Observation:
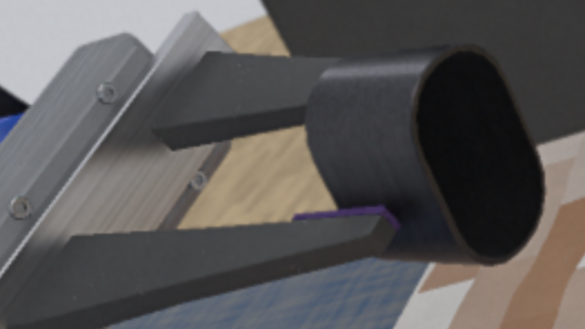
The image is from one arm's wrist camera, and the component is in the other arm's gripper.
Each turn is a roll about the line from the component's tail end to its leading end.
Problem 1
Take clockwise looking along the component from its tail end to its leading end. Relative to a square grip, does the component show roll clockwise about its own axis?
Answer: No
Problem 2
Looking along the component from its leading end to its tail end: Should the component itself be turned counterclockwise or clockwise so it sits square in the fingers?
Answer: Counterclockwise
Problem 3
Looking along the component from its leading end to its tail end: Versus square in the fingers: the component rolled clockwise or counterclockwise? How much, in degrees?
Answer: Clockwise, 15°
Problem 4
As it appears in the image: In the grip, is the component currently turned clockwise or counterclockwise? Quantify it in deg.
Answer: Clockwise, 15°
